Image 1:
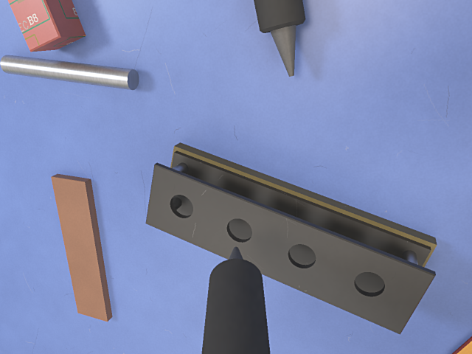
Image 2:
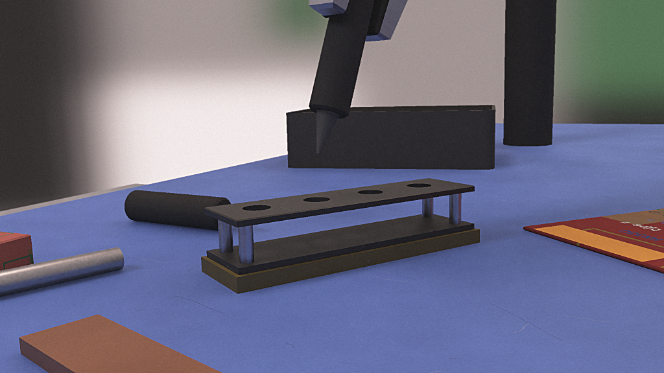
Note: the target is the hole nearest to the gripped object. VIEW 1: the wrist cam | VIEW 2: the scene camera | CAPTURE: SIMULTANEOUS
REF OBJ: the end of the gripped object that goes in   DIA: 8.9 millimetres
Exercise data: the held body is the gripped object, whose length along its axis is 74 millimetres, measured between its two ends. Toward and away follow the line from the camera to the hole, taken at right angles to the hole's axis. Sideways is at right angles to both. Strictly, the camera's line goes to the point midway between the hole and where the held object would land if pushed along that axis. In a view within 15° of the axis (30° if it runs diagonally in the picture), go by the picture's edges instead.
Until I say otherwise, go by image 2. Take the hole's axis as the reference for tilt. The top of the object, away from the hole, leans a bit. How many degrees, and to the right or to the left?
14° to the right
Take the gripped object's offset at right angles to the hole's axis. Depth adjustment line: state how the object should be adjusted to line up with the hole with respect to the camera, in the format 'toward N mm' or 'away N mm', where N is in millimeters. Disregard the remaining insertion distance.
toward 5.4 mm
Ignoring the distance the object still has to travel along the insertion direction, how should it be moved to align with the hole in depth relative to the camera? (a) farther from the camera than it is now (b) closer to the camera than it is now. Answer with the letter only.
b
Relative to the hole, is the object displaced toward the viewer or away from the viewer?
Away from the viewer
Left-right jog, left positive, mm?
1.3 mm
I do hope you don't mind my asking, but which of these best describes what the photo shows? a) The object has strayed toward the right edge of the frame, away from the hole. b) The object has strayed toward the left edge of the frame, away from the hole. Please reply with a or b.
a
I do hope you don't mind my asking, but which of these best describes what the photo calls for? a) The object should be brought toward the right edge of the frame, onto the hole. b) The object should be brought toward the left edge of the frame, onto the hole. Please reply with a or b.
b
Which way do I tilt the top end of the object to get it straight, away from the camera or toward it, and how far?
Toward the camera, 14 degrees
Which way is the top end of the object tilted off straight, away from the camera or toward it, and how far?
Away from the camera, 14 degrees
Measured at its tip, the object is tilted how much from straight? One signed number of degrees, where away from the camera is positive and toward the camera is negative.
-14°
